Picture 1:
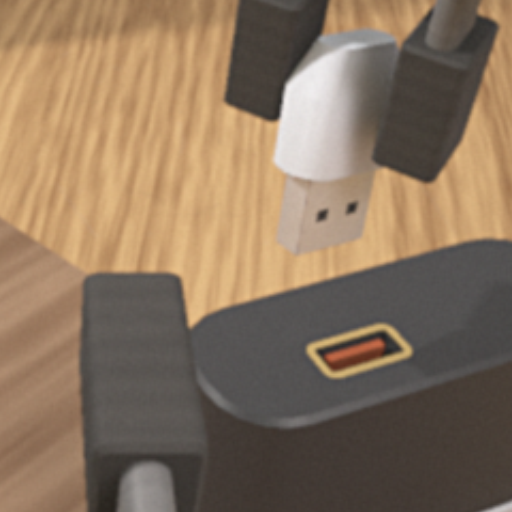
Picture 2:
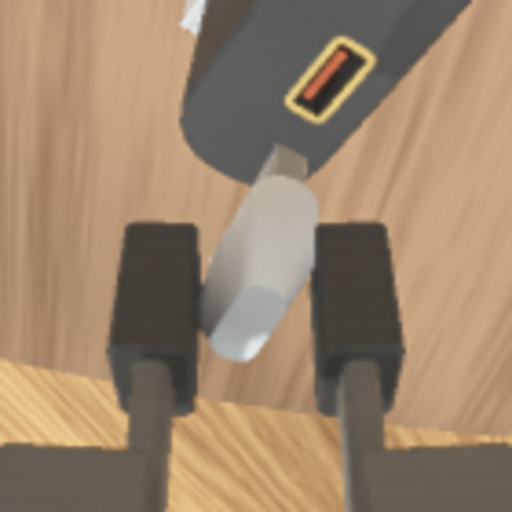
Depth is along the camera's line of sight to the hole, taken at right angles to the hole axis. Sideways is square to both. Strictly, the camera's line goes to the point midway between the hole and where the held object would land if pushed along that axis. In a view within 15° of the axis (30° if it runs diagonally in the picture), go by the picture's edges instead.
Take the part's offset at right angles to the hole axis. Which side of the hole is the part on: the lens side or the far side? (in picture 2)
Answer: the far side
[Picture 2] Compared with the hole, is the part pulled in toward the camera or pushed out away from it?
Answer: Pushed out
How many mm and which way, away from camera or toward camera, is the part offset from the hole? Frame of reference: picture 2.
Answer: 4.1 mm away from the camera.
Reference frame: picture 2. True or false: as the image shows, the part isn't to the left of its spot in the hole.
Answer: False
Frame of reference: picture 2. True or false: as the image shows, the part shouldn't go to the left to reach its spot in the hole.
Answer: True
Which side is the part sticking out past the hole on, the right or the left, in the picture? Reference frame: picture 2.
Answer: left
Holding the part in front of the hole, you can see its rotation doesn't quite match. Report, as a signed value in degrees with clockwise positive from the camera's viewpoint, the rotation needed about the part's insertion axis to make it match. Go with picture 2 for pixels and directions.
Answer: +7 degrees
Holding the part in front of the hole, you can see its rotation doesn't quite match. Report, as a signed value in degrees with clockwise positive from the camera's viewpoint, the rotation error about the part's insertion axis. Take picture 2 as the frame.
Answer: -7 degrees
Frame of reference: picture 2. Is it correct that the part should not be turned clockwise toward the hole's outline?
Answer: No
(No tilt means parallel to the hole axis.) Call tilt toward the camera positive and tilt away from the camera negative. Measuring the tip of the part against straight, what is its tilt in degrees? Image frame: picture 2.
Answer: -9°
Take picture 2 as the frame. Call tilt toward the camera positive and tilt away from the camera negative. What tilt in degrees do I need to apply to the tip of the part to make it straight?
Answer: +9°
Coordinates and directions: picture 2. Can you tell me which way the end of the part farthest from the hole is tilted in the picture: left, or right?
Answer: Left
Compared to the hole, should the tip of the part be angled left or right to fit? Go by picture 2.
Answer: Left.
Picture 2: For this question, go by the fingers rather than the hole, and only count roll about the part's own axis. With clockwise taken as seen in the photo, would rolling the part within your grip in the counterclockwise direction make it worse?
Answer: No
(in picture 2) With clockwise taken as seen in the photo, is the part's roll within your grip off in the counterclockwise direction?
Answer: No
